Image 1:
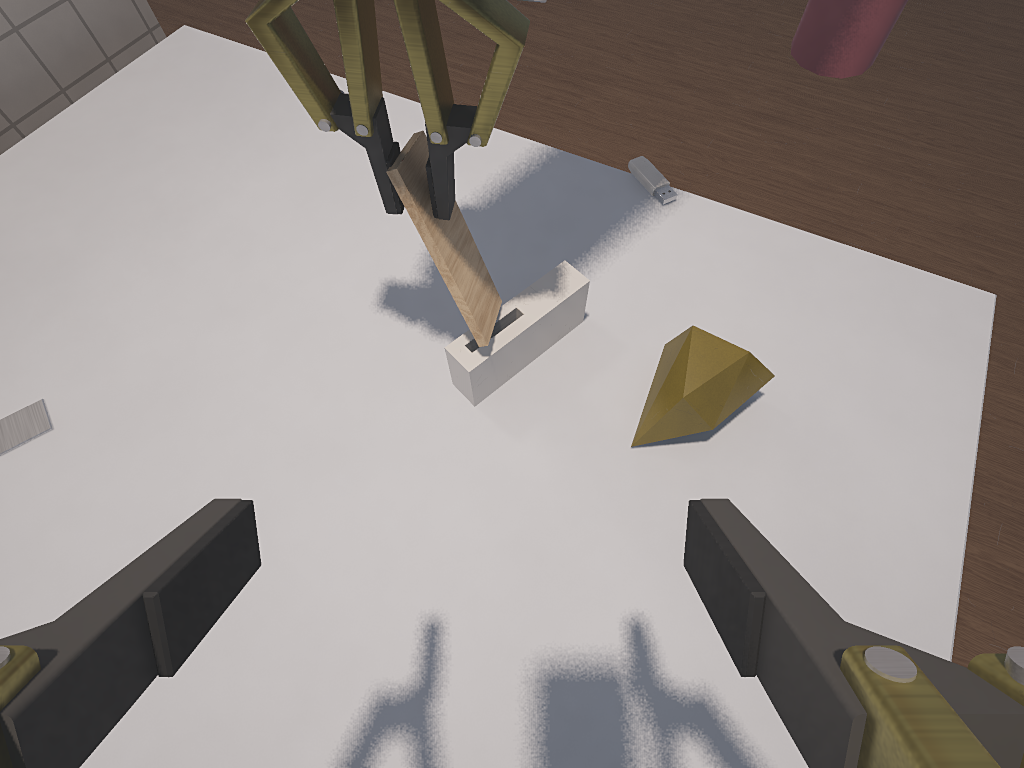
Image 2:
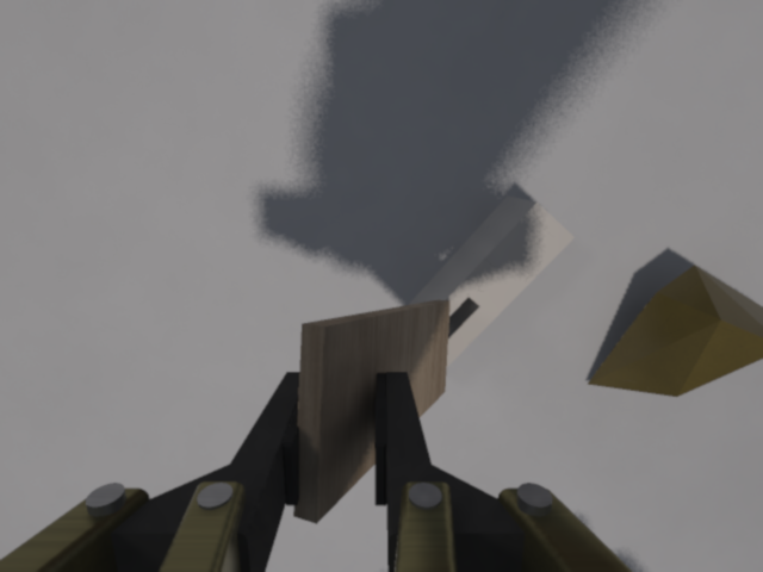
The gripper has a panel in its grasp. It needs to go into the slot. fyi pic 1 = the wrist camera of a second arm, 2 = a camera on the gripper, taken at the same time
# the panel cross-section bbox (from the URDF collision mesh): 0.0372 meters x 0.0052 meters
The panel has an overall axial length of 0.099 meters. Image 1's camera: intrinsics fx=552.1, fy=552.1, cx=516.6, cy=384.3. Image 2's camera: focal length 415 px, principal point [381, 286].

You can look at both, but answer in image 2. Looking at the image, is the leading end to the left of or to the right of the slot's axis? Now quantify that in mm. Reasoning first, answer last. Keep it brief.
Leading end at [441, 345], slot at [442, 334]
Gap along the axis ≈ 7.7 mm
Pushed straight in, it lands at [439, 338]
Its miss has a component of 4.4 px left
Scale that way ≈ 2.36 px/mm
Offset = 4.4 / 2.36 = 1.9 mm
Answer: 1.9 mm left
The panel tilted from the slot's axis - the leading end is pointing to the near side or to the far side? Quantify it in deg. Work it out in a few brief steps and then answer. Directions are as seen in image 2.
Leading end at [441, 345]
50 mm back along its center line: [399, 370]
If it were straight, that would be at [462, 415]
The difference has a component of 51.6 px to the near side
At about 3.04 px/mm, that's 51.6 / 3.04 = 17.0 mm
Its back end leans asin(17.0 / 50) = 20° that way, so its leading end points to the far side
Answer: 20° to the far side
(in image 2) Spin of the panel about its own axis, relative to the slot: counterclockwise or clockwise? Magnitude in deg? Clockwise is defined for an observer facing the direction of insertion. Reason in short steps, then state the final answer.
Across its leading end, its midline runs from [439, 390] to [444, 300]
Matched to the slot, that would run from [411, 375] to [473, 313]
So it's rolled about 40° counterclockwise
Answer: 40° counterclockwise
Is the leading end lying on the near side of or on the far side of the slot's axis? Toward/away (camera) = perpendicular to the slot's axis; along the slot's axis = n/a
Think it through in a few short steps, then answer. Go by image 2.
Image 2: leading end at [441, 345], slot at [442, 334]
Image 1: leading end at [491, 323], slot at [494, 329]
Let g be the gap along the axis, d the offset away from image 2's camera, and s the offset to the right in image 2
s ≈ -1.9 mm
In image 2 it looks 4.1 mm out along the axis: 0.4 g + 0.92 d + 0.01 s = 4.1
In image 1 it looks 3.3 mm out along the axis: 0.57 g - 0.82 d + 0.08 s = 3.3
Solving: g = 7.7 mm, d = 1.1 mm
Answer: Far side
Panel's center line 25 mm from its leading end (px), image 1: [473, 287]
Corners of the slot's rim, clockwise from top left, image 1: [464, 345], [516, 307], [523, 314], [472, 352]
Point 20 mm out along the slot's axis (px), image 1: [493, 307]
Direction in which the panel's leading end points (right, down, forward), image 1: [0.34, 0.68, 0.65]
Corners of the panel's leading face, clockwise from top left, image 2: [437, 299], [450, 300], [445, 391], [433, 389]
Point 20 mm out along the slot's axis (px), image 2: [449, 354]
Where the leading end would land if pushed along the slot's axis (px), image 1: [491, 331]
